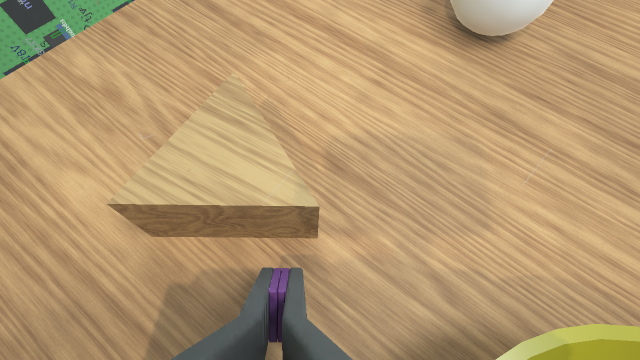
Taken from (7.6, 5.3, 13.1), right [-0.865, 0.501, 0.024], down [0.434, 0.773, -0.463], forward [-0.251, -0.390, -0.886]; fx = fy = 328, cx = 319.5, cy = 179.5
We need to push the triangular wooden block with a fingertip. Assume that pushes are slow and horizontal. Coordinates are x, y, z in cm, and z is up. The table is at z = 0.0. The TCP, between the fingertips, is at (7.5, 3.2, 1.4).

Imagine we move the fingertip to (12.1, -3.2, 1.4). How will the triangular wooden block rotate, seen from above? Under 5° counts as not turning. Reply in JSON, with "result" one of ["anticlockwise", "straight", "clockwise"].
{"result": "clockwise"}

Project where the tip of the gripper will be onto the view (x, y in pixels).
(97, 201)
